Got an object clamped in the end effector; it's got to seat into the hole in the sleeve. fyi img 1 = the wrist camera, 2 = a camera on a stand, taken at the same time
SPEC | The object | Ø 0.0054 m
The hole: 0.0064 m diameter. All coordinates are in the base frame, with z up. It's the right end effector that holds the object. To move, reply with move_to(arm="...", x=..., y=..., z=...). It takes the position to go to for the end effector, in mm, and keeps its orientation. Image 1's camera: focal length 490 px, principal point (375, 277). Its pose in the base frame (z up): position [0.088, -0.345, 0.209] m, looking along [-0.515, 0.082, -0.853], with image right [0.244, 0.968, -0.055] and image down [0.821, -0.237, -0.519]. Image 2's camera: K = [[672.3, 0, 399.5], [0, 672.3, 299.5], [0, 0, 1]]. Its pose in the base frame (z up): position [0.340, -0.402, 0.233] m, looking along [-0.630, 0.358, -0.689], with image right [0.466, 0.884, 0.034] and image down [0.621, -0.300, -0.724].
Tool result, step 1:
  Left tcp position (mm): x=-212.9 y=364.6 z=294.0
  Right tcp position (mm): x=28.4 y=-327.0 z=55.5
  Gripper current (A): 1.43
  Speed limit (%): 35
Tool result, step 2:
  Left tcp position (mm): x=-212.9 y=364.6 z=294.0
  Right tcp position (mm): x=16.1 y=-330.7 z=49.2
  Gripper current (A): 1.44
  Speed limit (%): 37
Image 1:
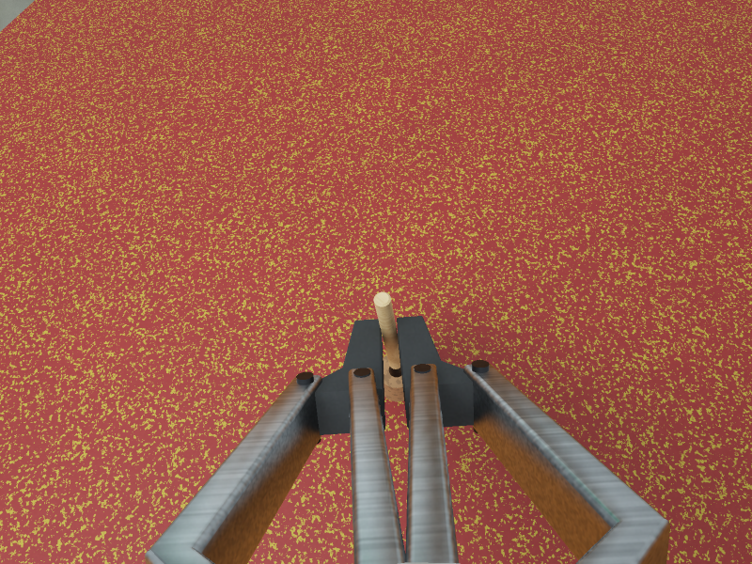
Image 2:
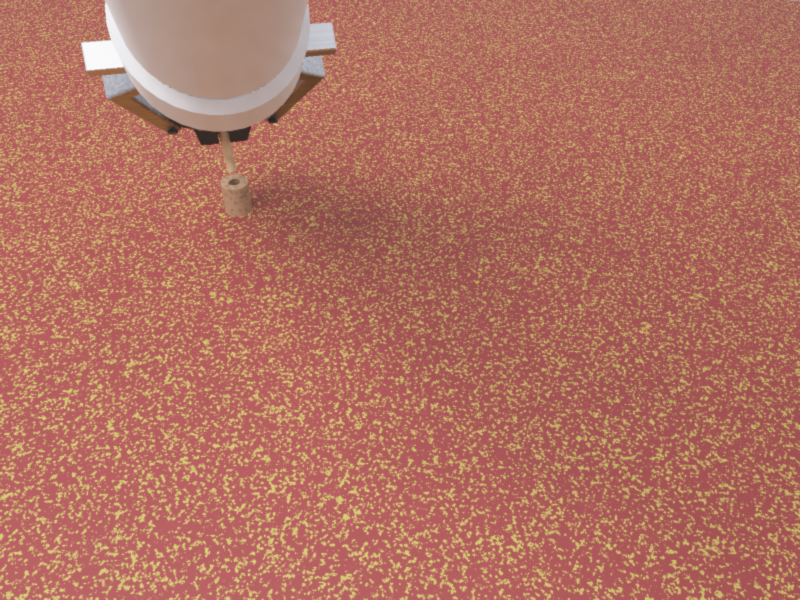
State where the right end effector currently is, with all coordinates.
x=16.1 y=-330.7 z=49.2
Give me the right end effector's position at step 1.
x=28.4 y=-327.0 z=55.5
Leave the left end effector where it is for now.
move_to(arm="left", x=-212.9, y=364.6, z=294.0)
